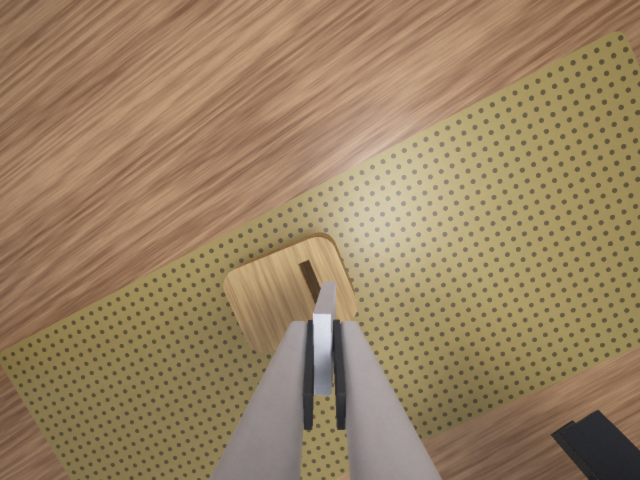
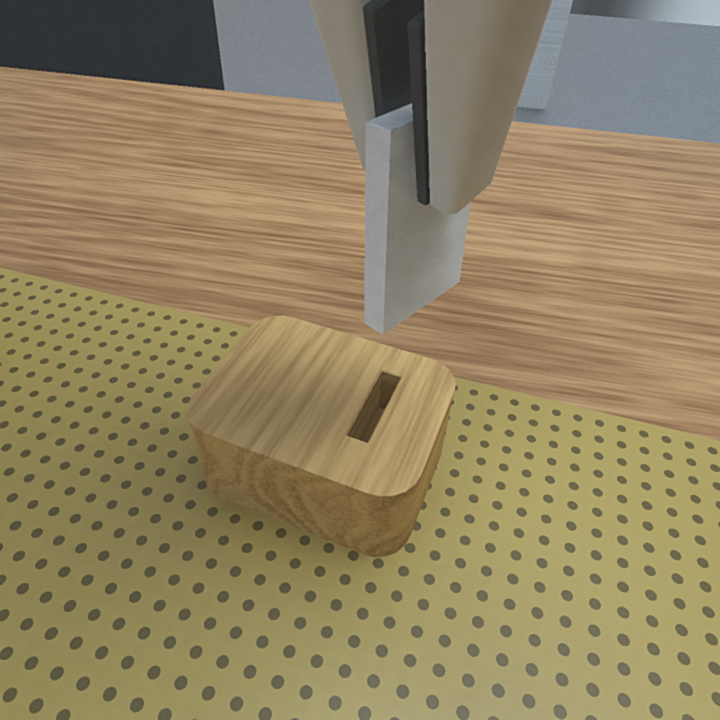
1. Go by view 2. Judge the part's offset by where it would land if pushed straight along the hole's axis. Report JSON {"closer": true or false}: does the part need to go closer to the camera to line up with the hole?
{"closer": false}
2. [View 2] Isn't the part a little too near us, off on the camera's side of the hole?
Yes
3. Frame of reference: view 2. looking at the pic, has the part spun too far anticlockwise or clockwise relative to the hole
clockwise
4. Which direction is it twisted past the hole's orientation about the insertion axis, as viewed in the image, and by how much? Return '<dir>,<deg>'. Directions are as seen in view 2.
clockwise,22
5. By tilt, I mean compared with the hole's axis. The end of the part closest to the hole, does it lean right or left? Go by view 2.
It leans right.
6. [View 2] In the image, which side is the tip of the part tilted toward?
Right
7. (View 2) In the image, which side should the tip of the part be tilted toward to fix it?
Left
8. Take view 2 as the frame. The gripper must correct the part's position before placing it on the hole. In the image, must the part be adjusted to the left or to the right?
To the left
